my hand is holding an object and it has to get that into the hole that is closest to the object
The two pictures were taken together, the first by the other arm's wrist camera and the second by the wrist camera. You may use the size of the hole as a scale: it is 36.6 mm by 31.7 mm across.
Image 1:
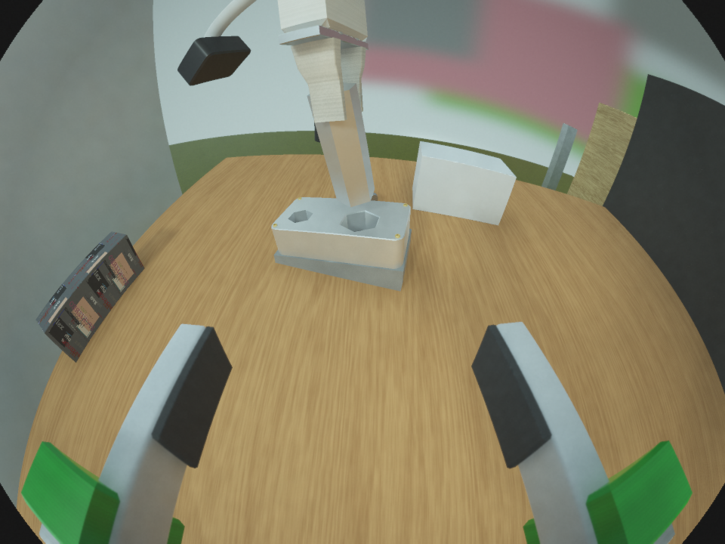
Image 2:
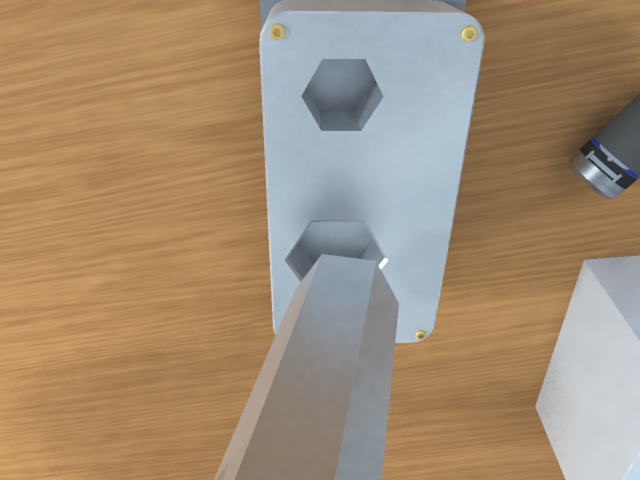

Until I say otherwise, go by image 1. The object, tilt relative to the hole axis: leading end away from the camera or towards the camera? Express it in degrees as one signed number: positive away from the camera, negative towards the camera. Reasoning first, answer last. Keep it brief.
If it were straight, the object would be seen about 65° from end-on
It's seen about 54° from end-on
Its back end leans 65 - 54 = 11° towards the camera, so its leading end points away from the camera
Answer: 11
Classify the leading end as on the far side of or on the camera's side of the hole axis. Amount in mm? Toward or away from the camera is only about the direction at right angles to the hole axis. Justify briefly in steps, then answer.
Image 1: leading end at (356, 194), hole at (360, 220)
Image 2: leading end at (346, 296), hole at (336, 259)
Let g be the gap along the axis, d the offset away from image 1's camera, and s the offset to the right in image 1
s ≈ -1.9 mm
In image 1 it looks 22.9 mm out along the axis: 0.86 g + 0.51 d = 22.9
In image 2 it looks 2.0 mm across the axis (right is positive): 0.98 d + 0.19 s = 2.0
Solving: g = 25.2 mm, d = 2.4 mm
Answer: Far side, 2.4 mm
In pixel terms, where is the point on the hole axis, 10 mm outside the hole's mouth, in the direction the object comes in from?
(359, 210)
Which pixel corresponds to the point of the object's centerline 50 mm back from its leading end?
(344, 144)
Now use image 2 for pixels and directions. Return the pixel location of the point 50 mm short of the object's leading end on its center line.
(315, 414)
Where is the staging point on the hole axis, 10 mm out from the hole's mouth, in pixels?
(338, 275)
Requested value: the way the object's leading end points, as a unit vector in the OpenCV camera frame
[0.19, -0.47, 0.86]
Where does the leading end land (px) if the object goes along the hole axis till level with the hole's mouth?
(341, 254)
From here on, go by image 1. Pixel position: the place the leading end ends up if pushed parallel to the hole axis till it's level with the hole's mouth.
(357, 219)
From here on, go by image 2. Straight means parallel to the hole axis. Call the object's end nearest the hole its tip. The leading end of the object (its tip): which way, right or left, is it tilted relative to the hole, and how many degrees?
Right, 12°
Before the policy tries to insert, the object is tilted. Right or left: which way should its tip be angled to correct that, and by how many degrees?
Left, 12 degrees
